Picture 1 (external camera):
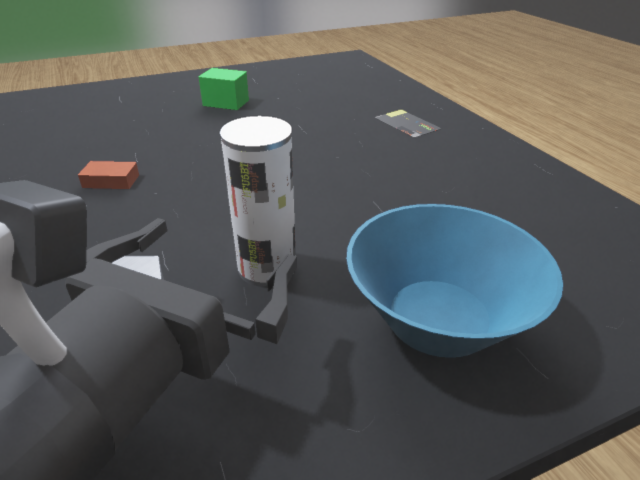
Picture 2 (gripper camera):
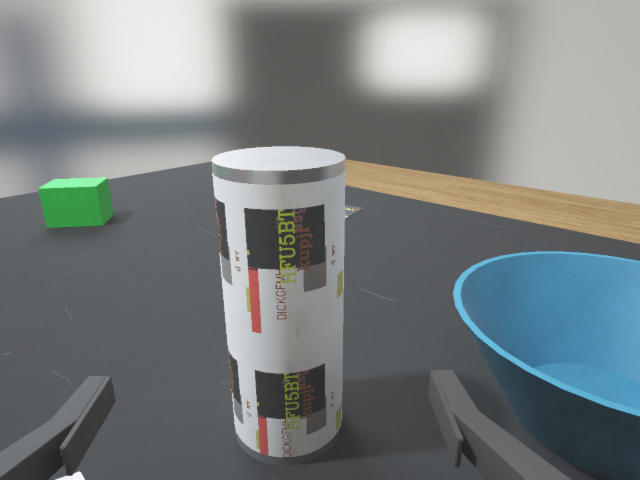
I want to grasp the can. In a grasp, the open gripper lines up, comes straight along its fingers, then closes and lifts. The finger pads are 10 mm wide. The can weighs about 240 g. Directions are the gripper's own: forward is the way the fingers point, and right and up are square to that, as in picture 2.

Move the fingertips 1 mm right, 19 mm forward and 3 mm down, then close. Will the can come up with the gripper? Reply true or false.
false
